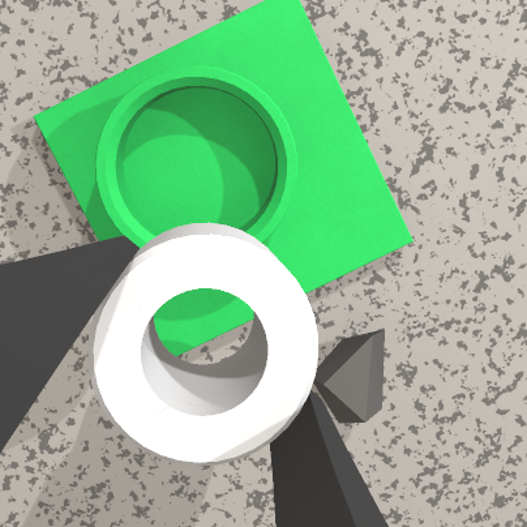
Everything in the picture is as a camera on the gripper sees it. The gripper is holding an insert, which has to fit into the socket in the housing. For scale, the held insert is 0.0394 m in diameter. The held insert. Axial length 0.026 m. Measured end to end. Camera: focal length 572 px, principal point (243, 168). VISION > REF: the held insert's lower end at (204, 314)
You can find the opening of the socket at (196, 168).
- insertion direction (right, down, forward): [-0.02, -0.09, 1.00]
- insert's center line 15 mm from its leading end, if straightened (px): (199, 341)
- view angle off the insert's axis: 13°
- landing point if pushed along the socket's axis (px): (207, 289)
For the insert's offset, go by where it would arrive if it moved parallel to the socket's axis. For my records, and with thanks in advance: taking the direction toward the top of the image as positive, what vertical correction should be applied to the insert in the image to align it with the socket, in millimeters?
+29.9 mm
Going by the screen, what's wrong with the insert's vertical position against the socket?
It's low
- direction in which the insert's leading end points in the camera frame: [-0.07, 0.01, 1.00]
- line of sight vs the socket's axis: 6°
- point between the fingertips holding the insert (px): (205, 337)
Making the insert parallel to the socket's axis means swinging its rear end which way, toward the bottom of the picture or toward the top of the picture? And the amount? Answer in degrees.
down, 6°
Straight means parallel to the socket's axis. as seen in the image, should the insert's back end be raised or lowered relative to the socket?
it should be lowered.
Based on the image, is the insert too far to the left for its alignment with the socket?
No
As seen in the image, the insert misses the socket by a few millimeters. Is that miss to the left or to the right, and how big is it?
To the right, 2.6 mm
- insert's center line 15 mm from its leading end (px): (204, 333)
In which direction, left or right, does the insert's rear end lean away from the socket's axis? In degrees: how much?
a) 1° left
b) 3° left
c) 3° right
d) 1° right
c
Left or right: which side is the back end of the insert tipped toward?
Right
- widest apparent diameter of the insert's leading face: 185 px
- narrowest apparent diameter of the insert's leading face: 181 px
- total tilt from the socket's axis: 7°
